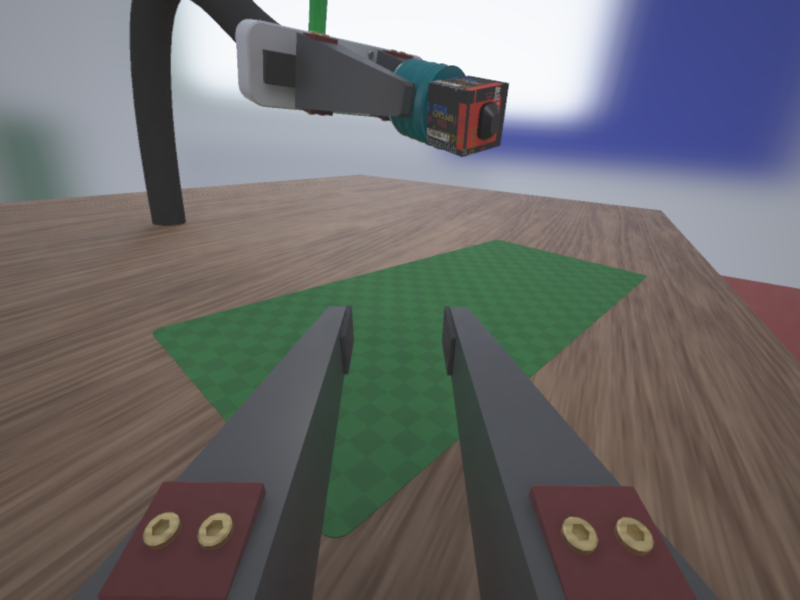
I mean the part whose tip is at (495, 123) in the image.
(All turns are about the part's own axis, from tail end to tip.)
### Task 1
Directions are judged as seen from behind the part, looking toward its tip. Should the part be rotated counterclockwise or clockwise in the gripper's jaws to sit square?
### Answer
counterclockwise
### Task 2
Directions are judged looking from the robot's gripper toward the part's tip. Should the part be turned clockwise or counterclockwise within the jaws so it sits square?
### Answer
counterclockwise
